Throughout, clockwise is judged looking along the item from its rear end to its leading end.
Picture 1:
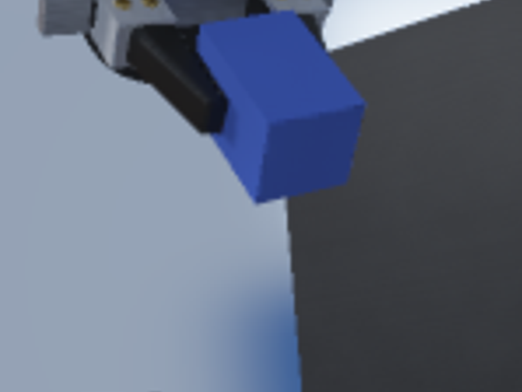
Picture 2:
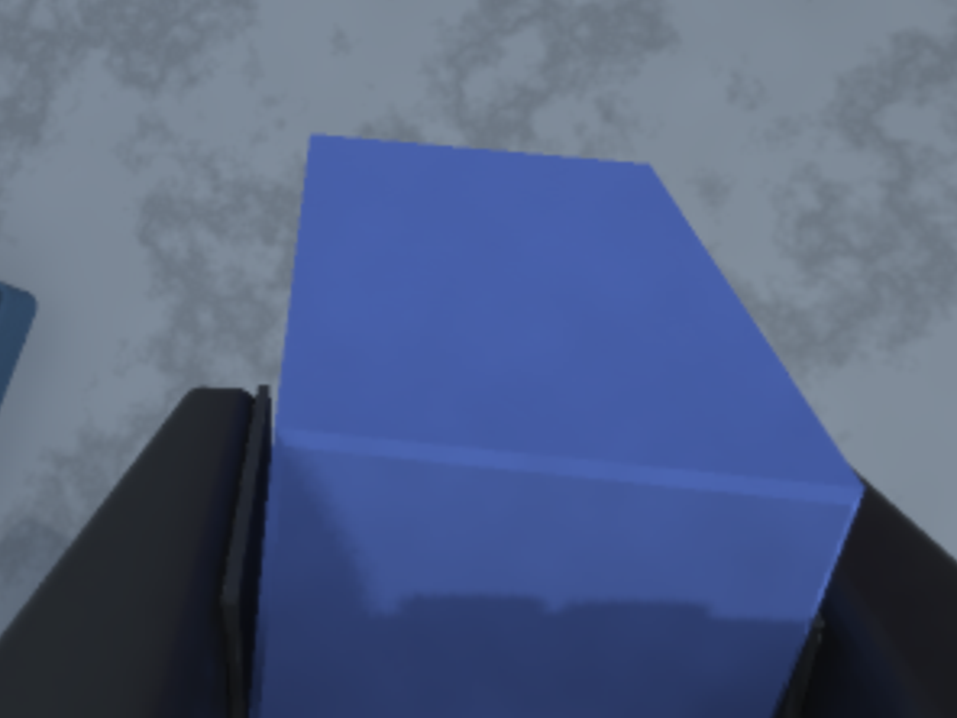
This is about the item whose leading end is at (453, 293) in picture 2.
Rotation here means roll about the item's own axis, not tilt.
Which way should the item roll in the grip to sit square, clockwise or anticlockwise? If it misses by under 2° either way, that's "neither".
anticlockwise
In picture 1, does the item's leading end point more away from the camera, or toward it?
toward
